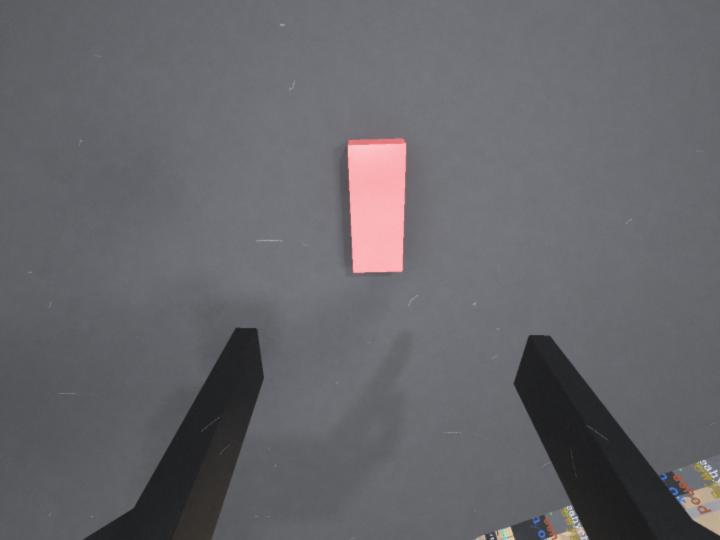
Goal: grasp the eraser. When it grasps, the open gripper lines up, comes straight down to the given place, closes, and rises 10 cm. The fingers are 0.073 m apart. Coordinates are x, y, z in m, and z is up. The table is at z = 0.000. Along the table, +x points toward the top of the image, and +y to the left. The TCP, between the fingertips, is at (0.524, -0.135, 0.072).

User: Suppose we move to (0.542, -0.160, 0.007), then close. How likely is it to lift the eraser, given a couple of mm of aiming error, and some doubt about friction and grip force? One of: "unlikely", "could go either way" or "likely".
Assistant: could go either way

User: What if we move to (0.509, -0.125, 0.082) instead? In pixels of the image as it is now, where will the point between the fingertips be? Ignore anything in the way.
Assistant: (355, 423)

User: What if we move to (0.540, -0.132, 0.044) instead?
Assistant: (376, 260)

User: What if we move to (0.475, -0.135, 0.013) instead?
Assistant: (378, 349)

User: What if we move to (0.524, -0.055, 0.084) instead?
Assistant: (78, 386)
